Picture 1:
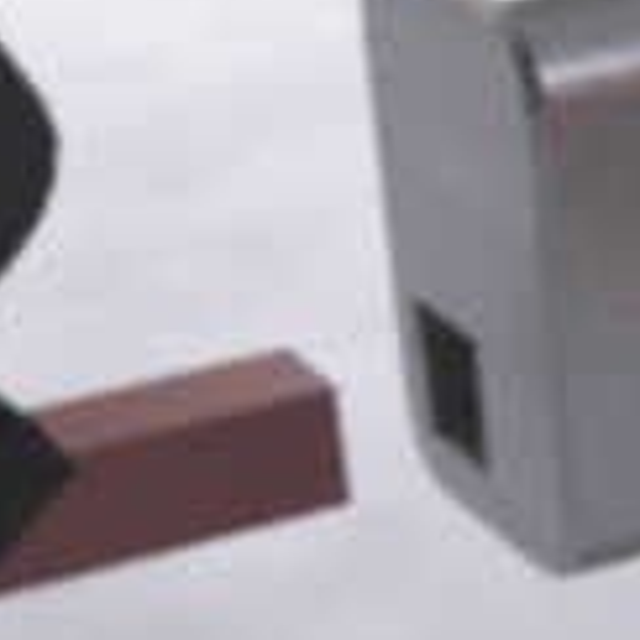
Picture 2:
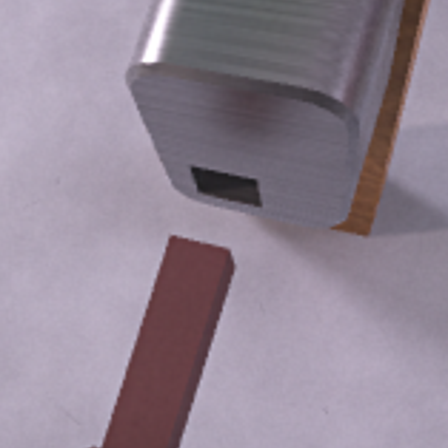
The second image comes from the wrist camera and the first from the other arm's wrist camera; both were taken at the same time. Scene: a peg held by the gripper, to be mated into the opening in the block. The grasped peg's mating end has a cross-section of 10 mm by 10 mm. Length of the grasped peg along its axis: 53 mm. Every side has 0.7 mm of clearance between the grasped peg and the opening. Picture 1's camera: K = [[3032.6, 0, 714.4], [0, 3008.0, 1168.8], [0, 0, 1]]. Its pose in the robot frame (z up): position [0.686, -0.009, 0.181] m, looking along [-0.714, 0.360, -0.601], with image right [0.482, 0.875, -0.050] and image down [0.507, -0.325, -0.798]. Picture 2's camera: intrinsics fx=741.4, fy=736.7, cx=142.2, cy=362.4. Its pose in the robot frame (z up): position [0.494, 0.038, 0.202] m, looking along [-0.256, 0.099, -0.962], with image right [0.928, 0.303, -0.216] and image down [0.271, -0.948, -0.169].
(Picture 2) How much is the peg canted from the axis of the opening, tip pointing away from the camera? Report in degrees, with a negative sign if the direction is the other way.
0
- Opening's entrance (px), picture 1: (451, 388)
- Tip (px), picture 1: (319, 425)
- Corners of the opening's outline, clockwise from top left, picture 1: (415, 300), (474, 343), (488, 478), (429, 431)
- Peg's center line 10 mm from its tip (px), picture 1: (203, 454)
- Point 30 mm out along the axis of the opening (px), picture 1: (103, 477)
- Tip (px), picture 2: (203, 251)
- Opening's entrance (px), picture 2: (225, 187)
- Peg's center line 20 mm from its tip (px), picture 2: (168, 364)
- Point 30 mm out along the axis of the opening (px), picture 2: (172, 355)
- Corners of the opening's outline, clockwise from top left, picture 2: (188, 165), (256, 180), (260, 207), (198, 193)
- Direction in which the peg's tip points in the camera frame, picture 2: [0.30, -0.95, 0.10]
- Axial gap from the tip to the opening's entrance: 0.0116 m
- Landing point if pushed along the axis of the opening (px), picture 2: (224, 187)
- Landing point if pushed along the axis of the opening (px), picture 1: (450, 391)
